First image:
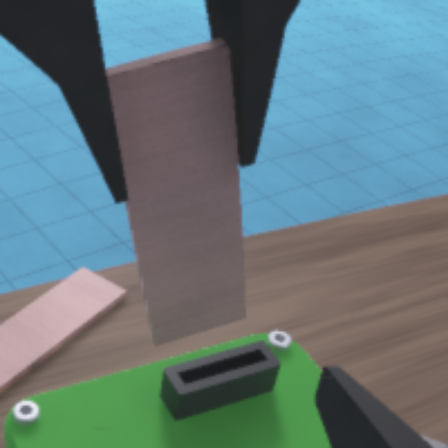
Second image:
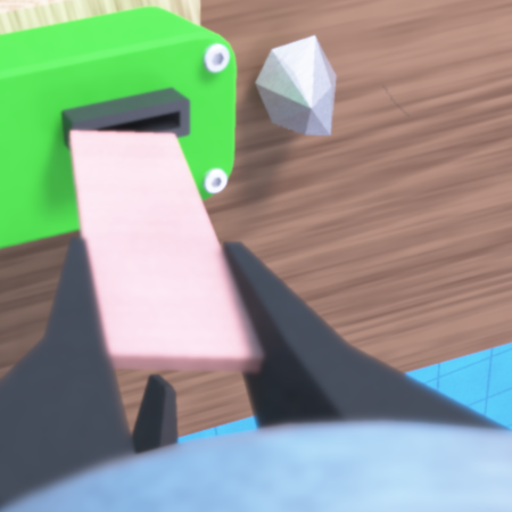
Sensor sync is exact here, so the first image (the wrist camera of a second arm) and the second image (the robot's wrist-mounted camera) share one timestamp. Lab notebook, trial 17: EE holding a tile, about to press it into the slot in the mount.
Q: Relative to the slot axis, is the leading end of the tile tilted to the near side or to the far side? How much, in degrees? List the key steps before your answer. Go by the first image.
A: If it were straight, the tile would be seen about 49° from end-on
It's seen about 39° from end-on
Its tail end leans 49 - 39 = 10° to the near side, so its leading end points to the far side
So: Far side, 10 deg
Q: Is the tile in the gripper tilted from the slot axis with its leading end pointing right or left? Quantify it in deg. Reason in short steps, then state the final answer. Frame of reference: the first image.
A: Leading end at [198, 328]
50 mm back along its center line: [171, 114]
If it were straight, that would be at [233, 89]
The difference has a component of 54.6 px left
At about 6.64 px/mm, that's 54.6 / 6.64 = 8.2 mm
Its tail end leans asin(8.2 / 50) = 9° that way, so its leading end points right
So: Right, 9 deg
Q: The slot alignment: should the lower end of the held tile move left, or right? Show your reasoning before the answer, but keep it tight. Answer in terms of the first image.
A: Leading end at [198, 328], slot at [223, 366]
Gap along the axis ≈ 9.6 mm
Pushed straight in, it lands at [192, 363]
Its miss has a component of 30.6 px left
Scale that way ≈ 4.91 px/mm
Offset = 30.6 / 4.91 = 6.2 mm
So: Right
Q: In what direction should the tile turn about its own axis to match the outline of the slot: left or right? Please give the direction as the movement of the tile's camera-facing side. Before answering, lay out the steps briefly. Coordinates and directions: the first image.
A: Across its leading end, its midline runs from [152, 342] to [243, 314]
Matched to the slot, that would run from [155, 348] to [240, 309]
So it's rolled about 9° left
So: Right
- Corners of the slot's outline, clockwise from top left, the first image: [176, 372], [259, 348], [268, 359], [184, 384]
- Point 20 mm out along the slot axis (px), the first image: [239, 289]
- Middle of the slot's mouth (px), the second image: [132, 129]
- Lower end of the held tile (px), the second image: [121, 138]
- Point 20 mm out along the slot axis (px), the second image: [174, 167]
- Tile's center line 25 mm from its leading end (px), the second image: [139, 207]
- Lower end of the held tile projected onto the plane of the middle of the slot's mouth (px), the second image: [104, 121]
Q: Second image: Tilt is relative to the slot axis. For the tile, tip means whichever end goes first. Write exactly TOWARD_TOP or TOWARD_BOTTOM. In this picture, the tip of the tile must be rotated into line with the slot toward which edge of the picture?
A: TOWARD_BOTTOM
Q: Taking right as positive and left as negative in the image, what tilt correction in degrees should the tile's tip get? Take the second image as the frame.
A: -13°
